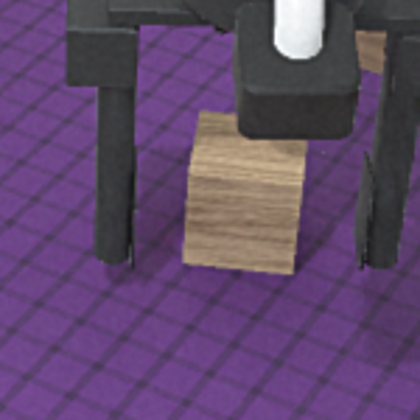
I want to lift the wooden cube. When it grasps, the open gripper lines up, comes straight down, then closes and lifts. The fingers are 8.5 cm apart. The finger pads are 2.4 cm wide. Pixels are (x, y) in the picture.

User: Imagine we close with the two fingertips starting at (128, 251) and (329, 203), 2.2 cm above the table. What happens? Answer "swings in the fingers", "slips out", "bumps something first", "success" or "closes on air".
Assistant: slips out
